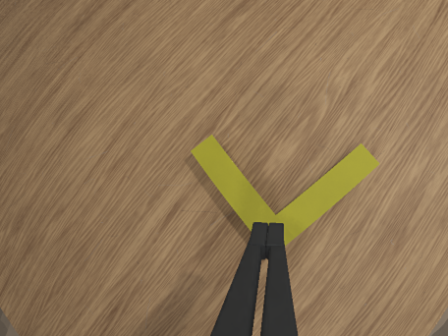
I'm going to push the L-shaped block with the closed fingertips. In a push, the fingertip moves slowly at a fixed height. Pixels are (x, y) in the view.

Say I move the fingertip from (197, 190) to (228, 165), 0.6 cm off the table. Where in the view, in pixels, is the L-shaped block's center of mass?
(280, 193)

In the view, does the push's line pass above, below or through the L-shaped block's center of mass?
Above it

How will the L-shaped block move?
It slides, and turns clockwise by about 15° (seen from above).
